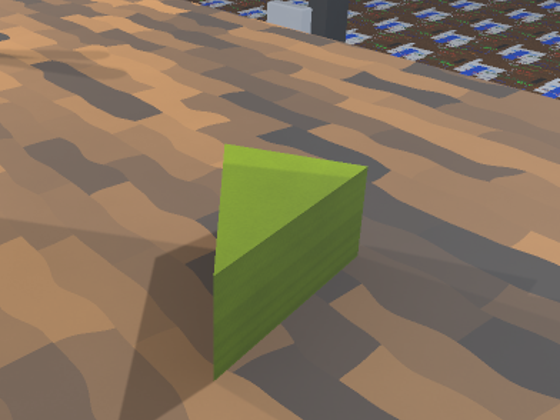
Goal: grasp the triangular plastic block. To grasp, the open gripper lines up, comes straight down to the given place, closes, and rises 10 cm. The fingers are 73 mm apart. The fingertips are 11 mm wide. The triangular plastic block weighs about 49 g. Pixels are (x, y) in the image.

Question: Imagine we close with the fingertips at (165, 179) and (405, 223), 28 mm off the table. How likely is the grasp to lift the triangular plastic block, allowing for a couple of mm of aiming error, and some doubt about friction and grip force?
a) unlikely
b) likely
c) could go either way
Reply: b
